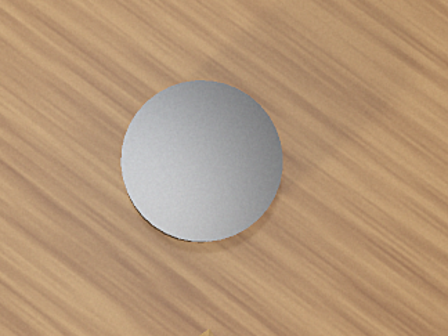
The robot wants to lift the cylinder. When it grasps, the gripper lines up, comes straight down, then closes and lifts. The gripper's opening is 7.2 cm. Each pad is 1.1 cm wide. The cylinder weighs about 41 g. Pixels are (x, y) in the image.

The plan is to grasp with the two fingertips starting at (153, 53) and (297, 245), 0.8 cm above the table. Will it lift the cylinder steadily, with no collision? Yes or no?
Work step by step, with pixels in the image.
Way in: clear.
The fingers overlap it by 2.0 cm from their tips.
Width at the pads: 4.4 cm
Once gripped, the pads press on it about 10° from head-on.
Weight: about 41 g
Center of mass: (199, 163), 0.9 cm horizontally from the middle of where it's gripped
The pads can hold that.
Answer: Yes
